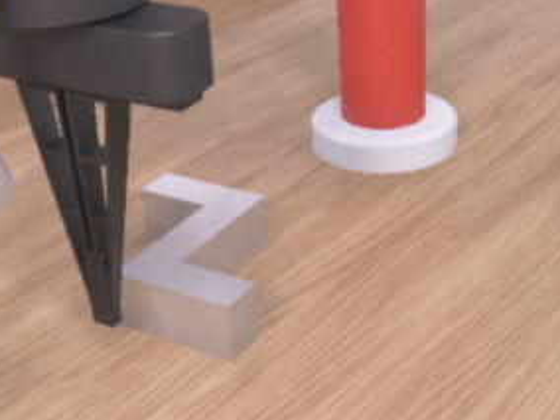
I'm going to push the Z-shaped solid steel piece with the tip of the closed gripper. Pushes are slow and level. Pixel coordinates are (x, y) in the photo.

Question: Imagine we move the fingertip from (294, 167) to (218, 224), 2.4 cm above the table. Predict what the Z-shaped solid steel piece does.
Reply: It slides along with almost no turn.

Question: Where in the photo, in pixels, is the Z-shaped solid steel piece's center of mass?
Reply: (195, 258)
